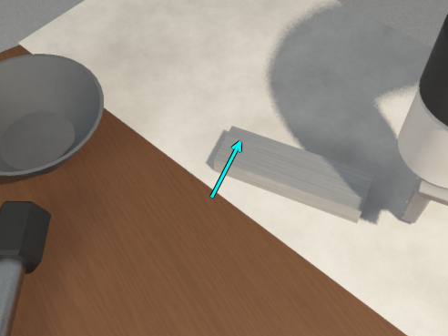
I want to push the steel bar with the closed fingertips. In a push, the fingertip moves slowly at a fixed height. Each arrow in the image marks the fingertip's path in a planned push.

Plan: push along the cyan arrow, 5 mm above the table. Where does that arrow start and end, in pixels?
From (212, 196) to (239, 142)

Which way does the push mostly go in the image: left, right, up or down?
up

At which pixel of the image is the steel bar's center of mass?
(291, 172)

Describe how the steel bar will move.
It slides, and turns clockwise by about 25° (seen from above).
